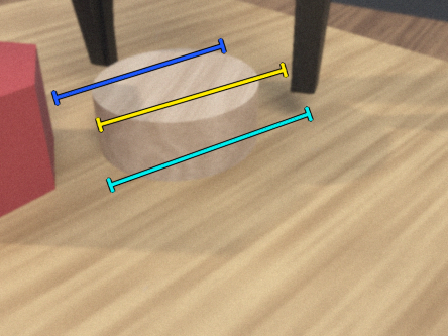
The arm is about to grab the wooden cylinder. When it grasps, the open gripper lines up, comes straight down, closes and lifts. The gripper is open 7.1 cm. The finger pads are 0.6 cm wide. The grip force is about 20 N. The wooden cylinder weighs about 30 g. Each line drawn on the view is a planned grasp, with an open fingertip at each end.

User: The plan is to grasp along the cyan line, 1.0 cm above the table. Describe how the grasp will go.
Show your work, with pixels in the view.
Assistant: Open fingertips: [110, 184] and [308, 114]
Way in: clear.
The fingers overlap it by 1.1 cm from their tips.
They only catch its edge, so the first finger pushes it aside.
Answer: A finger catches its edge, and pushes it aside.
